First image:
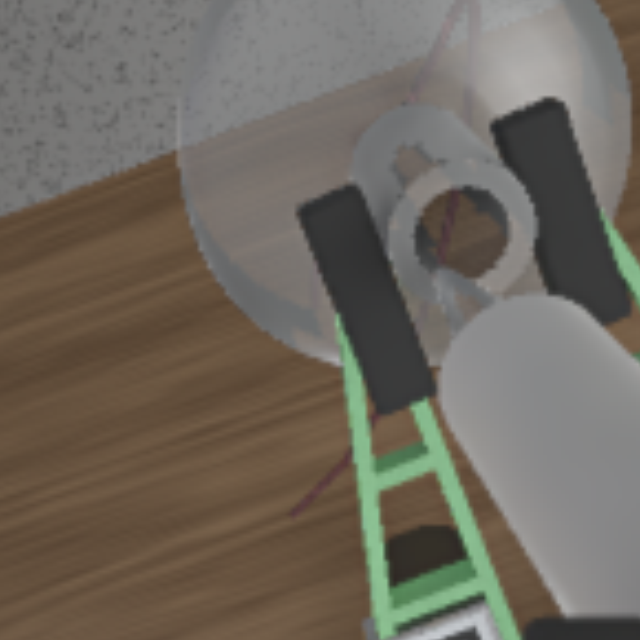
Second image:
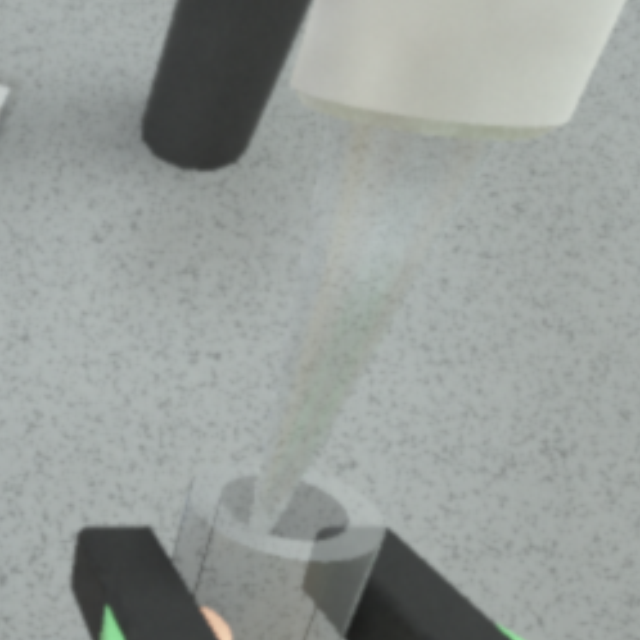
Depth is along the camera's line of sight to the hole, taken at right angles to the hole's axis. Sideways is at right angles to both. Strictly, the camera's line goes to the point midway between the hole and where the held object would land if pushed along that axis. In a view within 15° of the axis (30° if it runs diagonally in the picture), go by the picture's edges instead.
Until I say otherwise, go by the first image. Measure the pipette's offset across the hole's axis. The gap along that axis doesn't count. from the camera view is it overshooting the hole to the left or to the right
to the left
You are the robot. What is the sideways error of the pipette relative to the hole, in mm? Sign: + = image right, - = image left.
-1.8 mm
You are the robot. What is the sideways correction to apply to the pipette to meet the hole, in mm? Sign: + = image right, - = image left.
+1.8 mm
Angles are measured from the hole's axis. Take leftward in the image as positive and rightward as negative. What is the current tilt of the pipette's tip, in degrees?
3°
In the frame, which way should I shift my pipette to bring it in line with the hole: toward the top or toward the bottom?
top
